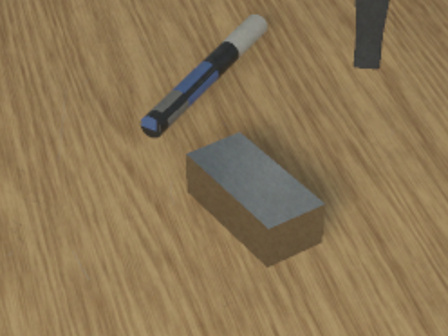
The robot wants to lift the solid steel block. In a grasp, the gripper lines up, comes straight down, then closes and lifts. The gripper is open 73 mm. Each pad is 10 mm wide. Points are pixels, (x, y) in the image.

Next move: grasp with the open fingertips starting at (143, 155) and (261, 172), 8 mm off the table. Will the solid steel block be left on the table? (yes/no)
yes
